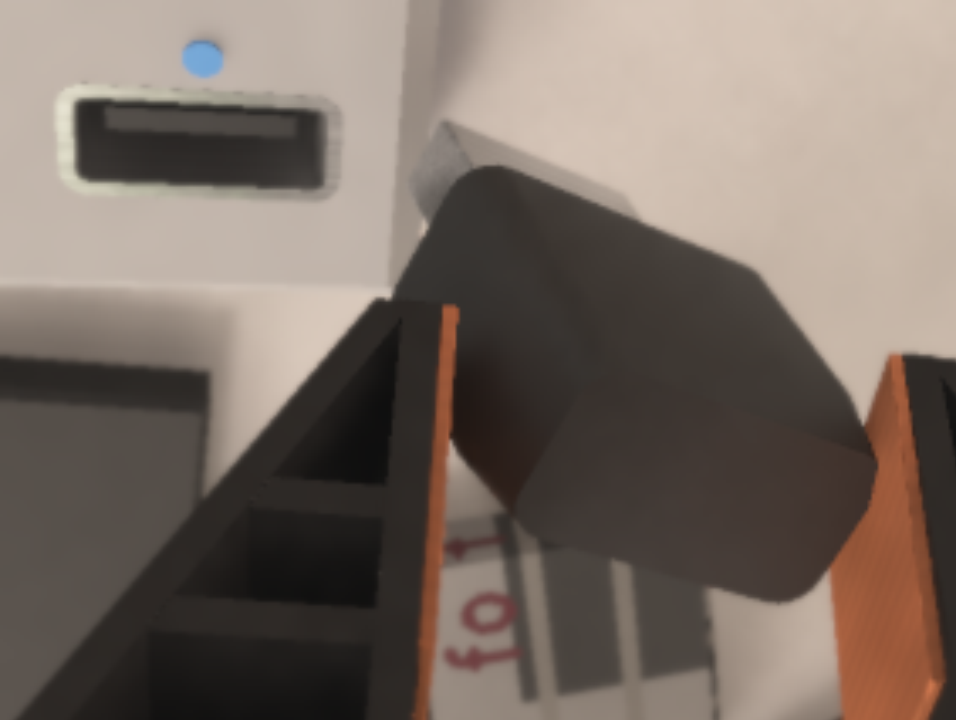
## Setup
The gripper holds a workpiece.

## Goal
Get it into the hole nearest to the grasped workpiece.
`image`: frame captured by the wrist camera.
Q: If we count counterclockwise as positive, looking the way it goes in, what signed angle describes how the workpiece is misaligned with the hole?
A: -25°
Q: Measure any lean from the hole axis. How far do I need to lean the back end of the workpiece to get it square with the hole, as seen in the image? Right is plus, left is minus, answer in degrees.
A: -9°
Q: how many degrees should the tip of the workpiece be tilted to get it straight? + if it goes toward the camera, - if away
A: +7°
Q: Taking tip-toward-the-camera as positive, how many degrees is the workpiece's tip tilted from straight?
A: -7 degrees
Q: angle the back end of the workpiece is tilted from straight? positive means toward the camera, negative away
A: +7°
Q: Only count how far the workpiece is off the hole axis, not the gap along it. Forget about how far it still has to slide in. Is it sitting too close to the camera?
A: No
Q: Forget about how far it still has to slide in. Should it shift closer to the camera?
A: Yes
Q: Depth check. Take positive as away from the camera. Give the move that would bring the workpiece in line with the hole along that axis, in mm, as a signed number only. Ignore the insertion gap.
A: -2.7
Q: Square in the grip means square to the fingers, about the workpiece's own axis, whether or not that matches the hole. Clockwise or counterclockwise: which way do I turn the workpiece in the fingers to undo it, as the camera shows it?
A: counterclockwise
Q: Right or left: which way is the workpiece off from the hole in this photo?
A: It's off to the right.
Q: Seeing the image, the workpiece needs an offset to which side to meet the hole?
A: The left
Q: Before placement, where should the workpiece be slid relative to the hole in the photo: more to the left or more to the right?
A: It should be slid more to the left.
